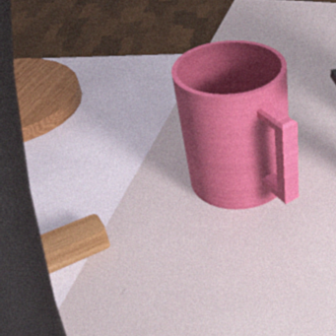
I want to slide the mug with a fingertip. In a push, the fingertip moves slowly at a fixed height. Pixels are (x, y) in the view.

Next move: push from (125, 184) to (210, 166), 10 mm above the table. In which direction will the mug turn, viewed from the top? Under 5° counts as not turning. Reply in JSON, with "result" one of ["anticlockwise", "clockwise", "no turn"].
{"result": "clockwise"}
